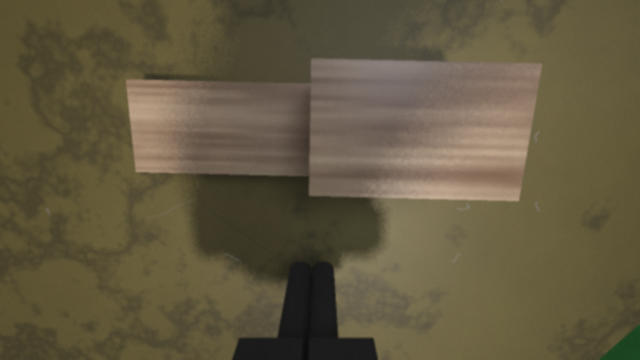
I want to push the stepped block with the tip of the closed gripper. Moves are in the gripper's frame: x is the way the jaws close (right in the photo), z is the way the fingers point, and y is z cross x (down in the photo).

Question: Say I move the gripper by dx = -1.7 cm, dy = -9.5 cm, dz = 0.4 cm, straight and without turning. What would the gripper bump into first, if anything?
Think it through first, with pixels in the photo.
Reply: Path of the gripper's tip: [312, 277] to [264, 76]
Height above the table: 1.3 cm to 2.5 cm
After 4.5 cm, a finger hits the stepped block at [312, 178].
Answer: The stepped block

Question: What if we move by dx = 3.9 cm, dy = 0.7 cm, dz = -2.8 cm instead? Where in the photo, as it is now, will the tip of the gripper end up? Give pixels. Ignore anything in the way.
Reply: [404, 338]

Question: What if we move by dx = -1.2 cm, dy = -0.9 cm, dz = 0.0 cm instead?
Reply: [286, 262]

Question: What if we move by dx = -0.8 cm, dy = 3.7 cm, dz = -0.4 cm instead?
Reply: [298, 338]

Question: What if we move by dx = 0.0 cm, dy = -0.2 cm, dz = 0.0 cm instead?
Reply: [312, 273]

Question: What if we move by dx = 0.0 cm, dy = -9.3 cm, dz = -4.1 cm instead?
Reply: [296, 78]

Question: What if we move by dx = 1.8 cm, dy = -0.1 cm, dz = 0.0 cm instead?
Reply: [348, 275]
